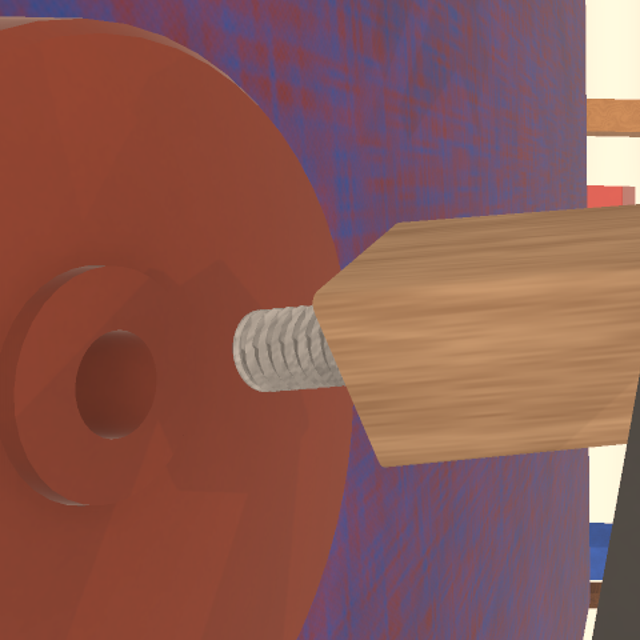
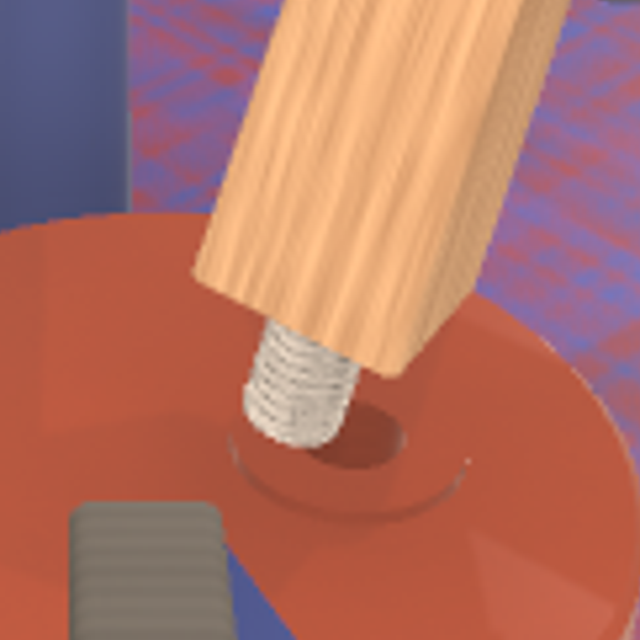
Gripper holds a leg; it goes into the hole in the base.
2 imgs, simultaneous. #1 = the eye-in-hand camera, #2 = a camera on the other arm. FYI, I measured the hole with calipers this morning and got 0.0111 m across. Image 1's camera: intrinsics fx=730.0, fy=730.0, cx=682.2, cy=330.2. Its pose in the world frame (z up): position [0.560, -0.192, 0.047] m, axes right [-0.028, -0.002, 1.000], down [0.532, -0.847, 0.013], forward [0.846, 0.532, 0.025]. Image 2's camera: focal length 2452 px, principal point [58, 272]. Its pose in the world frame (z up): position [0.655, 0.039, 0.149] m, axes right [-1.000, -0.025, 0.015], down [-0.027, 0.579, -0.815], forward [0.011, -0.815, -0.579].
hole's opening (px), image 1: [118, 384]
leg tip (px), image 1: [261, 351]
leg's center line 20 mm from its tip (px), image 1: [421, 337]
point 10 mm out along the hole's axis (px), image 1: [217, 385]
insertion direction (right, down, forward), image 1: [-1.00, -0.01, -0.02]
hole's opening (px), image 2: [349, 434]
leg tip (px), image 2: [290, 415]
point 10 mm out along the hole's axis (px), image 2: [357, 355]
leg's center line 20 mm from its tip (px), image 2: [346, 248]
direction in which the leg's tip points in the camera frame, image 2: [-0.21, 0.80, 0.56]
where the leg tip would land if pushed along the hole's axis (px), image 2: [284, 485]
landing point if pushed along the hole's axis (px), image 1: [185, 350]
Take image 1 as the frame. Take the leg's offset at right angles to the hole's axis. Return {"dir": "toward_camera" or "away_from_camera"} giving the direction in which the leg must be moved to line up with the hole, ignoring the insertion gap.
{"dir": "toward_camera"}
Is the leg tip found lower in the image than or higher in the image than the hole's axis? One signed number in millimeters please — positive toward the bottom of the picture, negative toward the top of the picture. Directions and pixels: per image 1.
-3.8
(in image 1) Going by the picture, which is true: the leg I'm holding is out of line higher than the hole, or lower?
higher
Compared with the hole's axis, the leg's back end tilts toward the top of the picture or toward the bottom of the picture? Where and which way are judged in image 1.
up
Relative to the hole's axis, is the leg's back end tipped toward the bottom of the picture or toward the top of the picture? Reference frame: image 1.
up
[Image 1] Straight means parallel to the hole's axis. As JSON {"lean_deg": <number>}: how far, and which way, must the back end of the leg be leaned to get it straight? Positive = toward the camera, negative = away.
{"lean_deg": -10}
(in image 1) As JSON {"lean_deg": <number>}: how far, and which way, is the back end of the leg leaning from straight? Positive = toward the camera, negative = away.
{"lean_deg": 10}
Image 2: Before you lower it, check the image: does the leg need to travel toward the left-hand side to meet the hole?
No
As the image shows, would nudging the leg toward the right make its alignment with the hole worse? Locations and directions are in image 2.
No
